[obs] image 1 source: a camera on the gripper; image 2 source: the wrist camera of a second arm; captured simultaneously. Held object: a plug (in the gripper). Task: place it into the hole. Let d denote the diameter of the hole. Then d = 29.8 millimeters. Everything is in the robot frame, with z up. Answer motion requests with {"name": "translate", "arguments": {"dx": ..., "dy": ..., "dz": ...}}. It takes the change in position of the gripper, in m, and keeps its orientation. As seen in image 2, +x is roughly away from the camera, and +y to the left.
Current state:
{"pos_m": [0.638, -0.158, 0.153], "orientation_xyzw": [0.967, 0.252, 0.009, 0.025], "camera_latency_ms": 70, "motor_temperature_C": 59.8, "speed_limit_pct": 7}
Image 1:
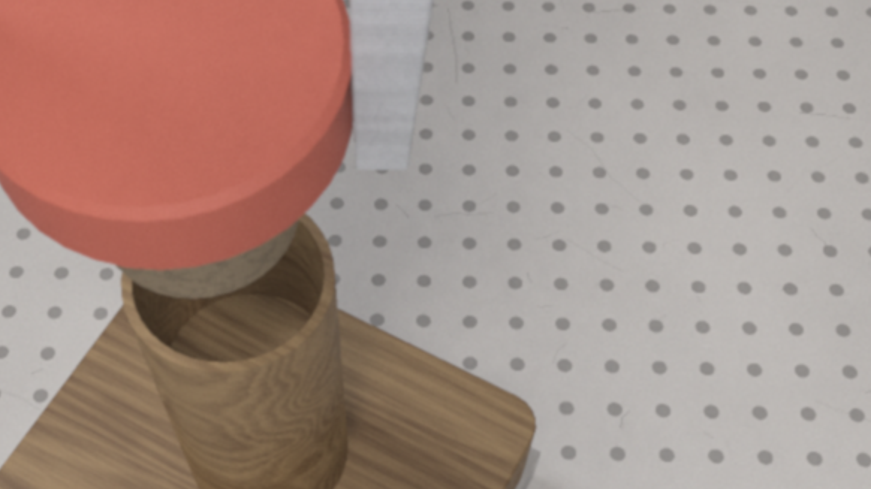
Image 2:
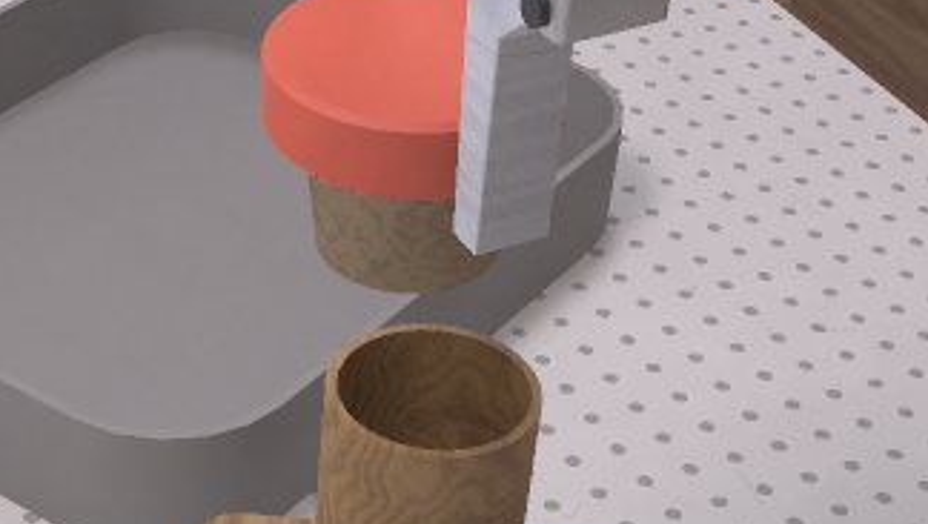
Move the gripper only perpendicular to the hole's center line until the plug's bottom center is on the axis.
{"name": "translate", "arguments": {"dx": 0.004, "dy": -0.006, "dz": 0.000}}
